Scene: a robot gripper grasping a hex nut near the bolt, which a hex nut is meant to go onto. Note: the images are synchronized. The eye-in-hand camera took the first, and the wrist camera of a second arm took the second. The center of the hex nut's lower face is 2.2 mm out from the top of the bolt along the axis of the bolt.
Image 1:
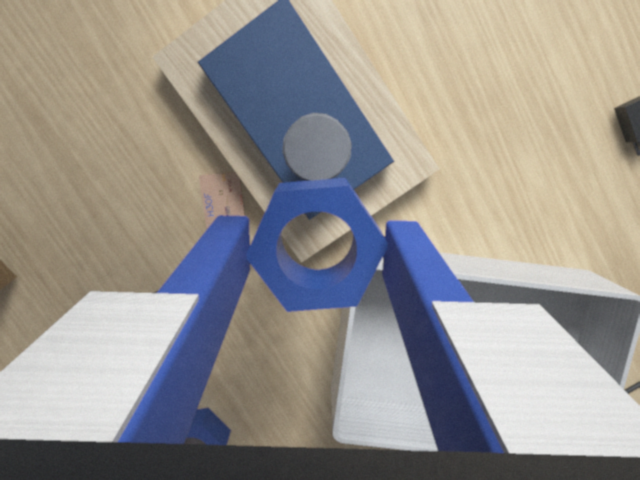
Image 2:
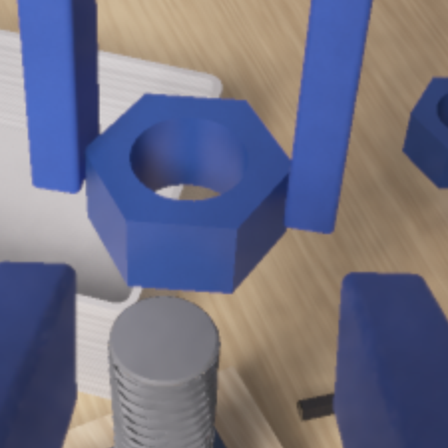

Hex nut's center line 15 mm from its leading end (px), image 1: (316, 246)
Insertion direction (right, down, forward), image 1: [0.00, -0.21, 0.98]
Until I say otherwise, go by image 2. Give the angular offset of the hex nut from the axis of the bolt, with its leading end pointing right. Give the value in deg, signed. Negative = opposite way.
0
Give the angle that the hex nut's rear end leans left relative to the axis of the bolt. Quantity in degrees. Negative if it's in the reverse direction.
0
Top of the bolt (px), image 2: (163, 337)
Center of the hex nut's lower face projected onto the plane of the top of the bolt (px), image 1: (317, 234)
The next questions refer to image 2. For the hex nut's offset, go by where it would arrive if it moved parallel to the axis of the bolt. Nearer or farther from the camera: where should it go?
nearer
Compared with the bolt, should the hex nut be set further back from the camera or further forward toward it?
Further forward
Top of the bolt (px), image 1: (317, 148)
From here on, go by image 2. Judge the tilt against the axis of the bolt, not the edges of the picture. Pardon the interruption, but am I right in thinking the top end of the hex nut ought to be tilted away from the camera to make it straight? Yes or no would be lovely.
No
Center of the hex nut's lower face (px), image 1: (317, 235)
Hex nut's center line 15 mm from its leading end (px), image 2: (188, 176)
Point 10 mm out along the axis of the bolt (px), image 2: (163, 308)
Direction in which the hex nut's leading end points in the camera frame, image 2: [-0.04, 0.63, 0.78]
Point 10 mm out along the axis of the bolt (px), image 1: (316, 149)
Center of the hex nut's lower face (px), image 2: (186, 225)
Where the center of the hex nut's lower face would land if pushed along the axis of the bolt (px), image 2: (186, 231)
